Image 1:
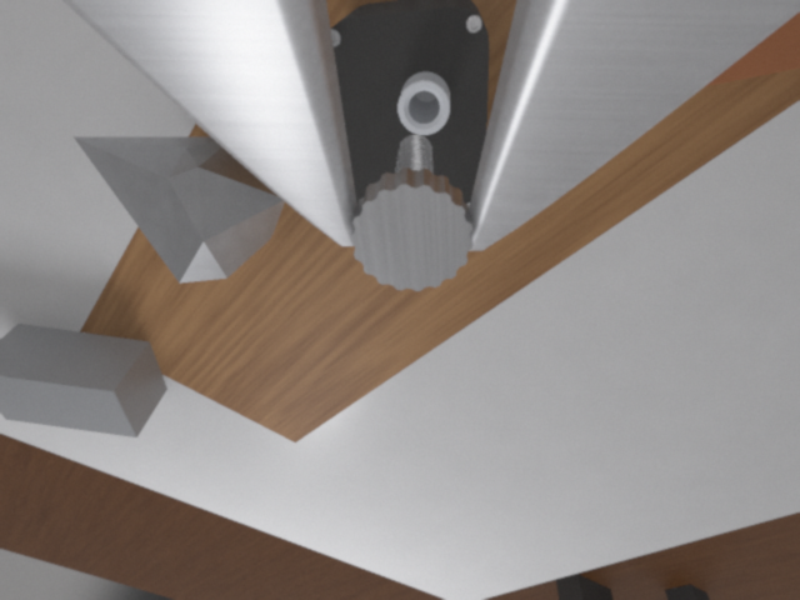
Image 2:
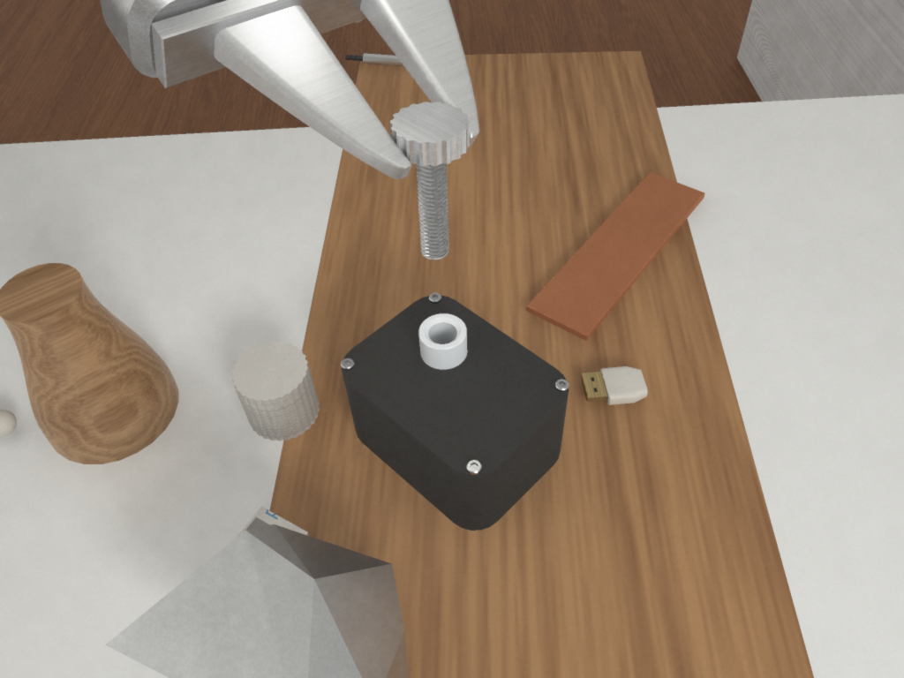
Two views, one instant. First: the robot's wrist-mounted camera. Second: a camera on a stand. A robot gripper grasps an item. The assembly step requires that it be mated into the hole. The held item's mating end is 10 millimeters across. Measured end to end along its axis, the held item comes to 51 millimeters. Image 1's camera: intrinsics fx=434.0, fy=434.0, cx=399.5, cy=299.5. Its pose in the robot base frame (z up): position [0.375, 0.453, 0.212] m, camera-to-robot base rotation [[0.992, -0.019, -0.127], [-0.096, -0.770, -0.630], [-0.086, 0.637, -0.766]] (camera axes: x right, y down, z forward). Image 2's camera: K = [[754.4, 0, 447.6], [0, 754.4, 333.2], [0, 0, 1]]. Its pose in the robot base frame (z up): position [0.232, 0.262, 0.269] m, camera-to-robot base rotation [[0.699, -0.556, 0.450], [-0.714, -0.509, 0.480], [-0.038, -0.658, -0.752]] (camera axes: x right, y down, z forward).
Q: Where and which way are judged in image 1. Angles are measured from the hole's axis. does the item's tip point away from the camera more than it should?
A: yes
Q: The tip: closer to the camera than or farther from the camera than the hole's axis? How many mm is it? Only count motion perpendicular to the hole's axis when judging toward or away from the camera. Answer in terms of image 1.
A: closer, 0.4 mm
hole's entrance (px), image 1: [423, 109]
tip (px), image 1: [415, 151]
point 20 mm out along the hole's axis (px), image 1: [421, 127]
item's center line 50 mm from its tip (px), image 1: [411, 239]
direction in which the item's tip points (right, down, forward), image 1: [0.04, -0.62, 0.78]
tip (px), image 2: [435, 251]
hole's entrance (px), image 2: [442, 330]
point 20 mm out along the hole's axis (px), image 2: [440, 295]
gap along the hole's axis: 42.1 mm
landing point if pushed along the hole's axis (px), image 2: [440, 330]
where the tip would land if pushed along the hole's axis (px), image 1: [421, 107]
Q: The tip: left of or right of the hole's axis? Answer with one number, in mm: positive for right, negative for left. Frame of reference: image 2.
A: -0.9
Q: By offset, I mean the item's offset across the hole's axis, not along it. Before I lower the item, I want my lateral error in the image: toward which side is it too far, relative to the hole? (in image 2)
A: The left.
